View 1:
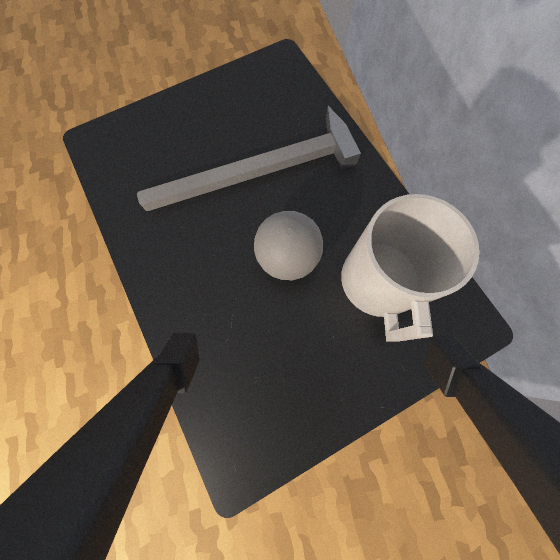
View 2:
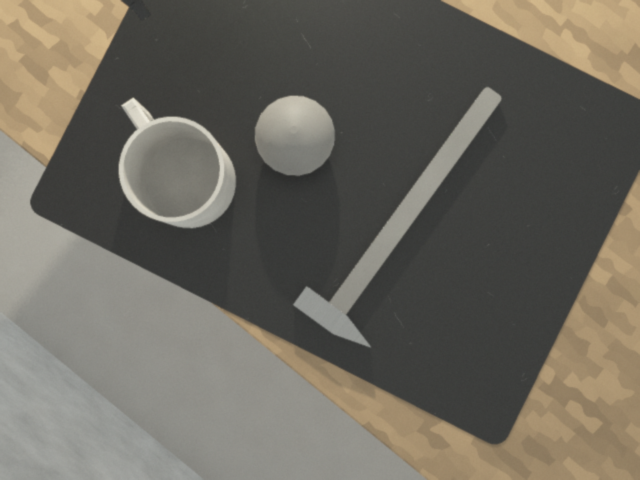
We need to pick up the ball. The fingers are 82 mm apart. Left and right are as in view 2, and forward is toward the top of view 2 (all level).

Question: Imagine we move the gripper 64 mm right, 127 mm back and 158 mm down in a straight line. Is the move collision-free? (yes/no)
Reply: no
